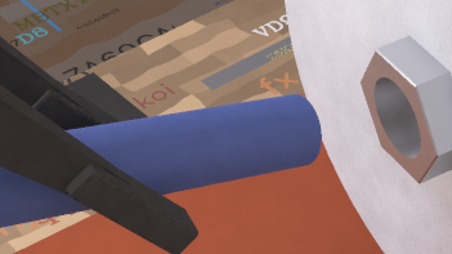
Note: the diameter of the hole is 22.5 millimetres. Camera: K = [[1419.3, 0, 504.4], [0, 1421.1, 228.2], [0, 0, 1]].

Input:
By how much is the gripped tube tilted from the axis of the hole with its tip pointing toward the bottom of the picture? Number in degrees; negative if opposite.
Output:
10
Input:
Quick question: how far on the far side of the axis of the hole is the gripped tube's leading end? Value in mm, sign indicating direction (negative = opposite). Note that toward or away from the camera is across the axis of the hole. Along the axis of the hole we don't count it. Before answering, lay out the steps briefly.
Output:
Tip at (298, 130), hole at (397, 117)
Gap along the axis ≈ 27.0 mm
Pushed straight in, it lands at (389, 92)
Its miss has a component of 3.2 px to the near side
Scale that way ≈ 1.55 px/mm
Offset = 3.2 / 1.55 = 2.1 mm
Final answer: -2.1
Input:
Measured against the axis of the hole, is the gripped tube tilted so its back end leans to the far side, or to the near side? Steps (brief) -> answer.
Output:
If it were straight, the gripped tube would be seen about 70° from end-on
It's seen about 53° from end-on
Its back end leans 70 - 53 = 17° to the near side, so its tip points to the far side
Final answer: Near side
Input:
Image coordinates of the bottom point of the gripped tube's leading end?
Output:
(308, 164)
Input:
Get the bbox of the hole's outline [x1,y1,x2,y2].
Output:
[374, 77, 420, 157]
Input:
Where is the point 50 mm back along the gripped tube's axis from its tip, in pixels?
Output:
(123, 161)
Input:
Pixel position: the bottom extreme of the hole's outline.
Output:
(413, 157)
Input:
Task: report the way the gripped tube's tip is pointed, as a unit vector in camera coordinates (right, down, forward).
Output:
[0.70, -0.19, 0.69]
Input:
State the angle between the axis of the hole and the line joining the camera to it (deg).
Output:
66°
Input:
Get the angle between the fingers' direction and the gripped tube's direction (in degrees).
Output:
36°
